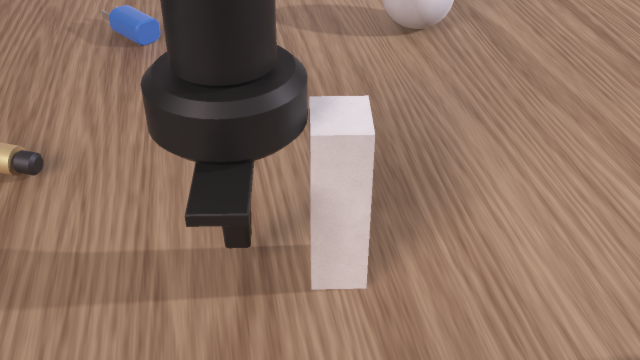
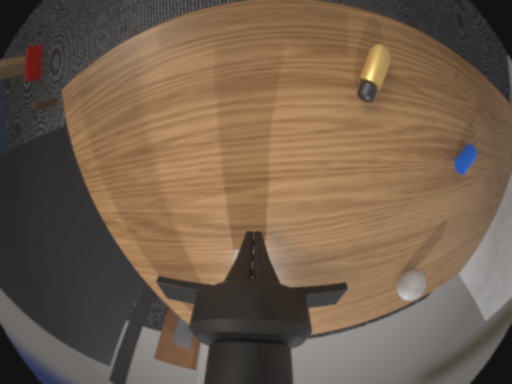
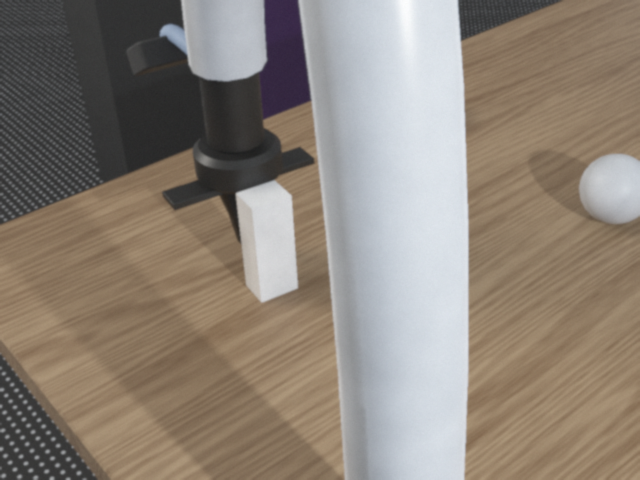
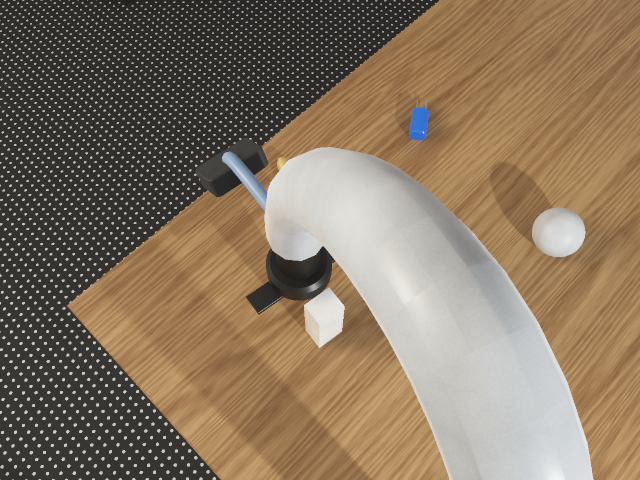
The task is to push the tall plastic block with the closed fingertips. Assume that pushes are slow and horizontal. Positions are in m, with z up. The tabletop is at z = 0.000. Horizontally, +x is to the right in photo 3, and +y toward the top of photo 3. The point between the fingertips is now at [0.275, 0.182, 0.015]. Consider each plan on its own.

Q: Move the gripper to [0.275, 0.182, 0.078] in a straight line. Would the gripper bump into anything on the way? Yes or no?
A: No

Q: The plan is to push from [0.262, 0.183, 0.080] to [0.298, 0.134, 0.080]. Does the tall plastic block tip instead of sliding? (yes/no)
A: yes

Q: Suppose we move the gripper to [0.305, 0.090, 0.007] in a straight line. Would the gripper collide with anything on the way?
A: Yes

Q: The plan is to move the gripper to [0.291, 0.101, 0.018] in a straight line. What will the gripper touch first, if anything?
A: The tall plastic block
